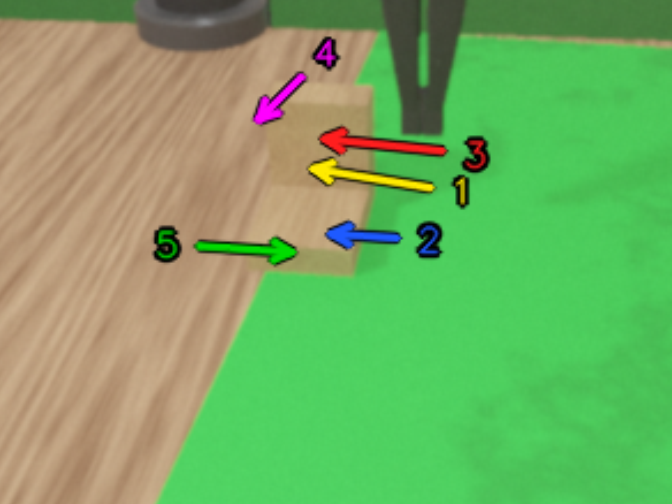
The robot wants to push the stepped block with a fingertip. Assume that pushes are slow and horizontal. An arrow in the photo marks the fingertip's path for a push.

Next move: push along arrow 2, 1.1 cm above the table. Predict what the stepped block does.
It slides, and turns clockwise by about 25° (seen from above).
